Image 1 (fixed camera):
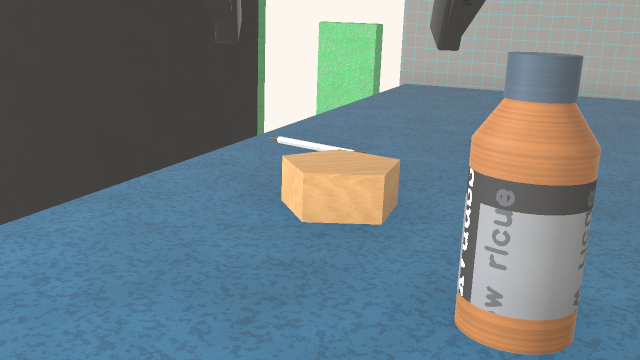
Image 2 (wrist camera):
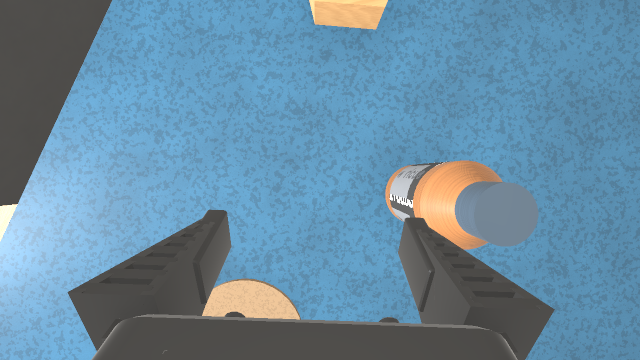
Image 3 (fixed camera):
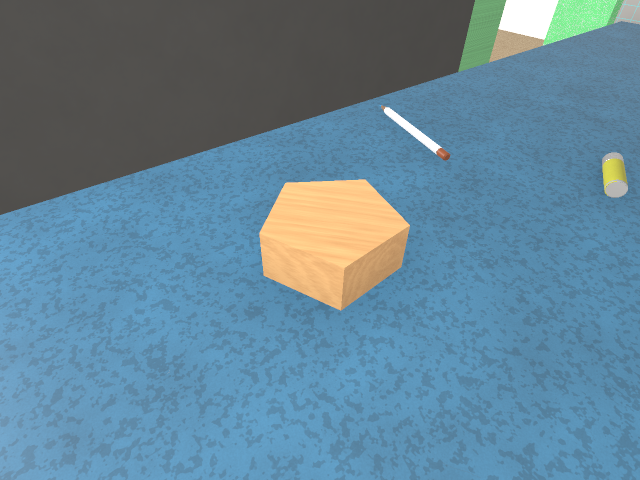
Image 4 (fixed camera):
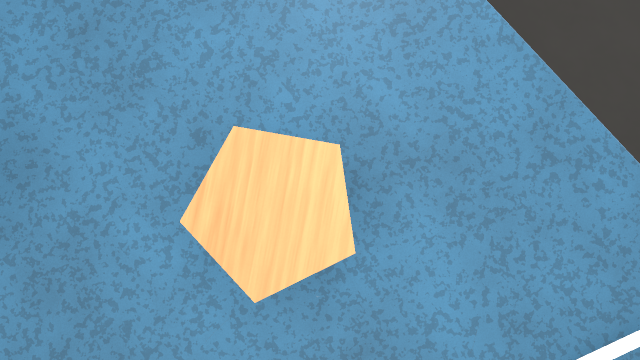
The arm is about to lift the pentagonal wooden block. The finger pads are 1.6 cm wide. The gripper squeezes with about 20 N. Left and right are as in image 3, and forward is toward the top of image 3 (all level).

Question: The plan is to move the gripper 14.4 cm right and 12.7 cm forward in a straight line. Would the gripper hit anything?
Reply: No.
